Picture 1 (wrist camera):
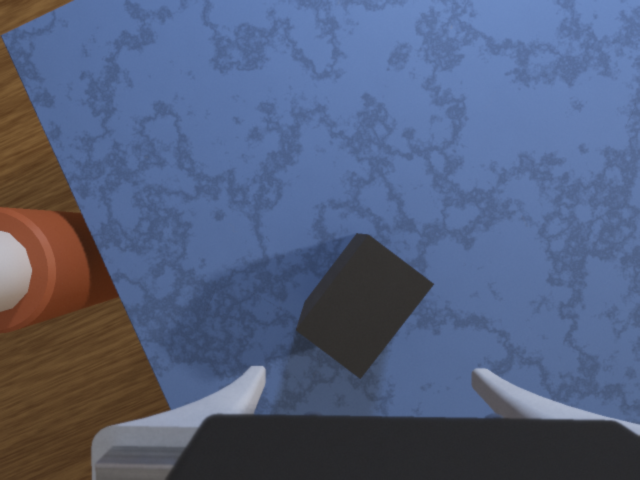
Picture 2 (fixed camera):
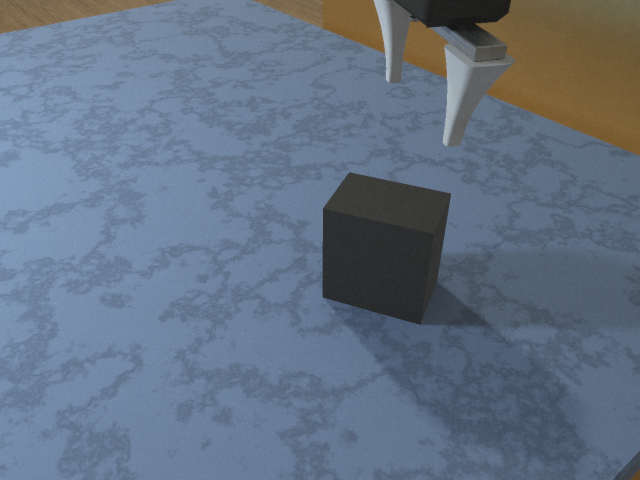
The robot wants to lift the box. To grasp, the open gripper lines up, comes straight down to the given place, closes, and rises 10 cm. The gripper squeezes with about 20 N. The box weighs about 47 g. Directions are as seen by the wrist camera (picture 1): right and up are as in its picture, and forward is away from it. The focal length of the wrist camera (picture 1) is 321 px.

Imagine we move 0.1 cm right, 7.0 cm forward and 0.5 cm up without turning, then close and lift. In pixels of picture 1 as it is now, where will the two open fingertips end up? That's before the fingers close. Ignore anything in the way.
(288, 315) and (415, 317)

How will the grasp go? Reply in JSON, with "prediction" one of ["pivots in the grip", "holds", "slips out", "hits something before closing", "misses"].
{"prediction": "holds"}
